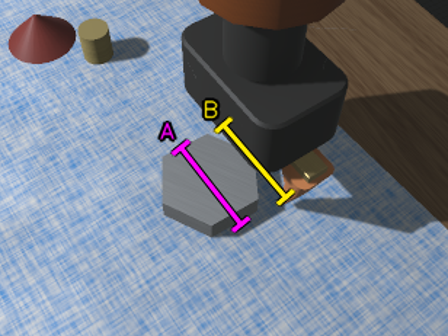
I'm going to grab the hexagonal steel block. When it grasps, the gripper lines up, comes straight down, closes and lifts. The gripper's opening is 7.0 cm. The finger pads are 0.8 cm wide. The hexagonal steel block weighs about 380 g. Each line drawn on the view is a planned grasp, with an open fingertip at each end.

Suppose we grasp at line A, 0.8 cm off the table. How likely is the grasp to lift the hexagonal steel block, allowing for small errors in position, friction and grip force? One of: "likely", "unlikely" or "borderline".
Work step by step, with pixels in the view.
Open fingertips: [180, 147] and [240, 224]
Way in: clear.
The fingers overlap it by 0.8 cm from their tips.
Width at the pads: 5.9 cm
Once gripped, the pads press on it head-on.
Weight: about 380 g
Center of mass: [209, 183], 0.1 cm horizontally from the middle of where it's gripped
The pads can hold that.
Answer: likely
